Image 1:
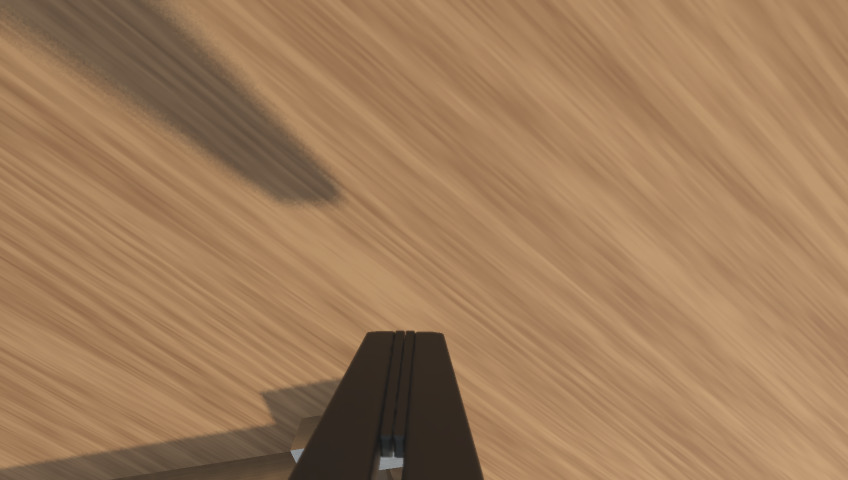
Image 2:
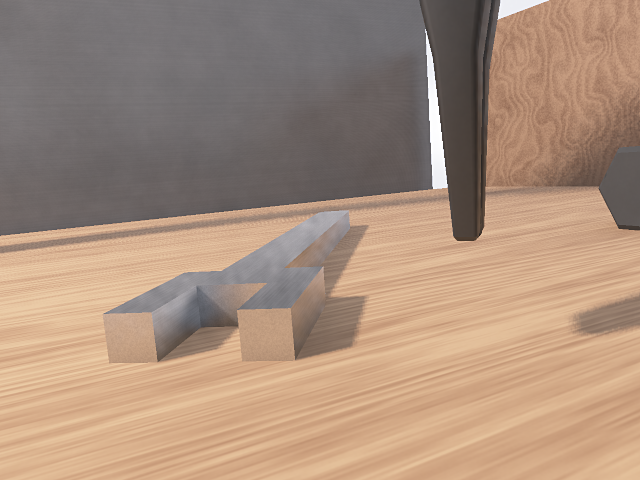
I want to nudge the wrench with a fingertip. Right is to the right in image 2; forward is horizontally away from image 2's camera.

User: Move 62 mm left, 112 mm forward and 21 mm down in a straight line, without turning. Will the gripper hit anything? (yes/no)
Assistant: yes
